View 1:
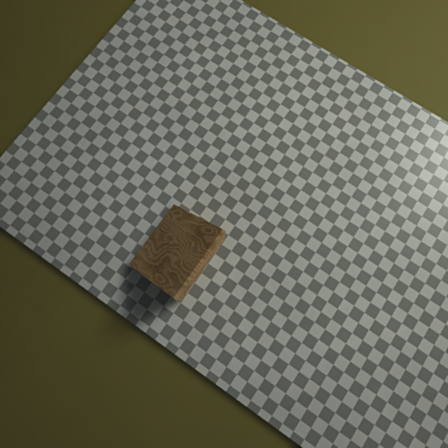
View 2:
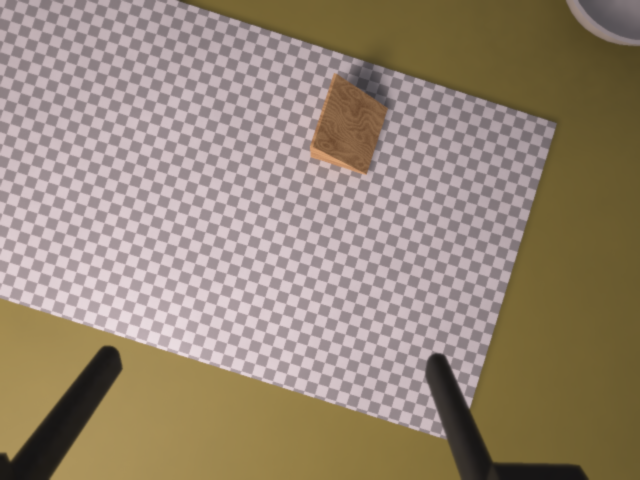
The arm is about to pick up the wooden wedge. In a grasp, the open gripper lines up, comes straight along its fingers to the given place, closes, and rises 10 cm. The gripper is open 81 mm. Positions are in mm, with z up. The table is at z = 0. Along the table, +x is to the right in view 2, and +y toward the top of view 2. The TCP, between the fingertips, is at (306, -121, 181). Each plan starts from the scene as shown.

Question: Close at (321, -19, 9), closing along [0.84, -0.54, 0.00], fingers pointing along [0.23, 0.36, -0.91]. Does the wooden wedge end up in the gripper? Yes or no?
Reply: No

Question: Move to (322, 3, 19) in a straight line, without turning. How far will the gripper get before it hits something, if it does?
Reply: All the way
